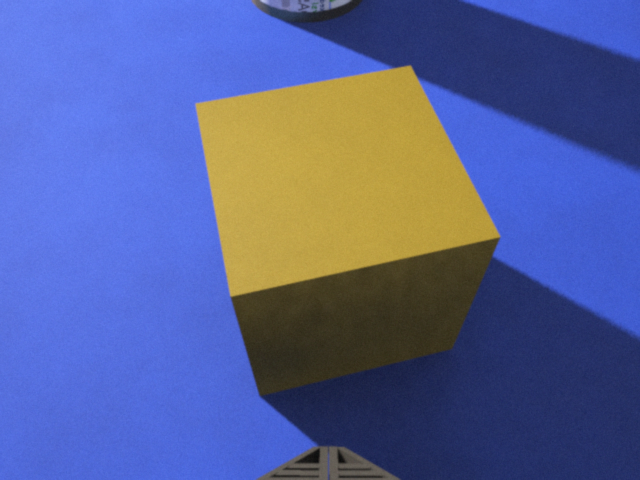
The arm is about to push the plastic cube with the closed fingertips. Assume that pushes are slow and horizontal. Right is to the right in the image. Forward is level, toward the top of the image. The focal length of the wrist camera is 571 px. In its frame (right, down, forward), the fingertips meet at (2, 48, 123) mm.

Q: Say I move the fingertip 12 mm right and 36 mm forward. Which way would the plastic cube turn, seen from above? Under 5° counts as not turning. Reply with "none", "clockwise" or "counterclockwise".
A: counterclockwise

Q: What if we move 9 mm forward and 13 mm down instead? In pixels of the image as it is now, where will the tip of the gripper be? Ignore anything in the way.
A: (328, 437)
